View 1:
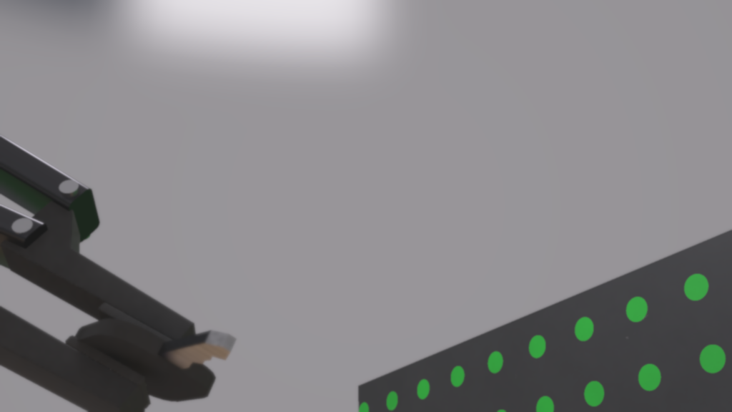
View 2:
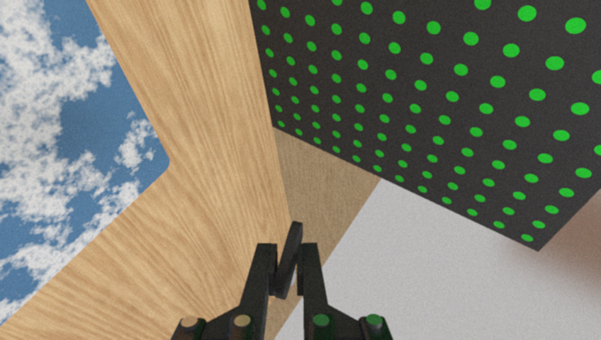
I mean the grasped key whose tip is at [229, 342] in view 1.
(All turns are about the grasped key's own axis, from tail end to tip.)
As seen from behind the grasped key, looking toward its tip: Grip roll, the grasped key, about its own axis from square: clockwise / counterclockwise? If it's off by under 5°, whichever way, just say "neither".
clockwise
